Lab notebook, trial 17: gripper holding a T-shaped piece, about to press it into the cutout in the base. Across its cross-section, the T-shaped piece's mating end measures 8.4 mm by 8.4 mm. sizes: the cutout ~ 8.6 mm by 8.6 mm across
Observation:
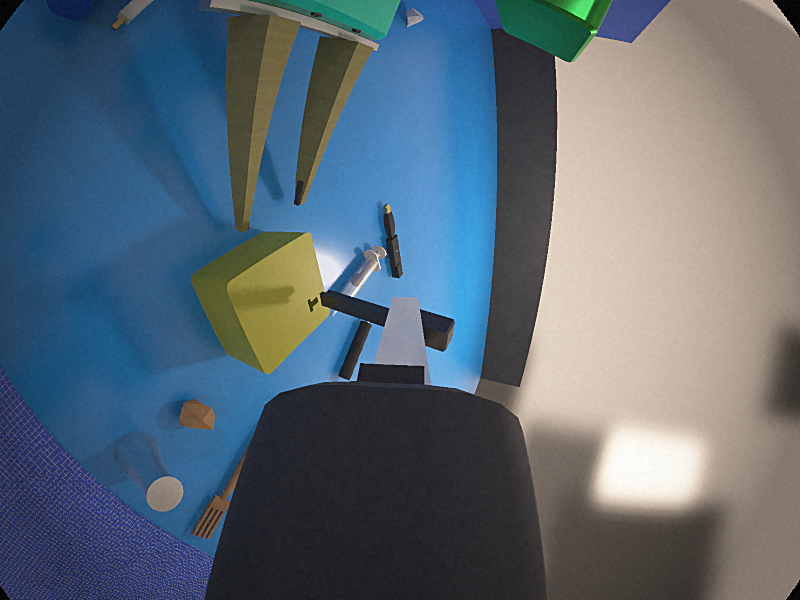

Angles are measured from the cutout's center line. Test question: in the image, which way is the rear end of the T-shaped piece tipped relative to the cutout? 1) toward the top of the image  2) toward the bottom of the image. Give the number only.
2
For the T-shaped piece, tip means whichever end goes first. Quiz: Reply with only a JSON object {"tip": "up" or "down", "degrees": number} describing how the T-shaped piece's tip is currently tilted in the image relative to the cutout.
{"tip": "up", "degrees": 5}
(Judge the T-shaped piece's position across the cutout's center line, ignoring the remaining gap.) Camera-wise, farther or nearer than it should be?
Nearer
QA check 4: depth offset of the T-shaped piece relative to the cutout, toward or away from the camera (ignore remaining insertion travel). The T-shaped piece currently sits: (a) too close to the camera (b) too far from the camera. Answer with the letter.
a
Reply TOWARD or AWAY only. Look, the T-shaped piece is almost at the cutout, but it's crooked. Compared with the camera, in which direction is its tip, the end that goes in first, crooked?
TOWARD
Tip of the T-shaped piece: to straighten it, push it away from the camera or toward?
Away
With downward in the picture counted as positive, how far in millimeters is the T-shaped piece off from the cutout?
-5.5 mm
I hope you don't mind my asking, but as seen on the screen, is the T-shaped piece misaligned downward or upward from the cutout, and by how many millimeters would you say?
Upward, 5.5 mm
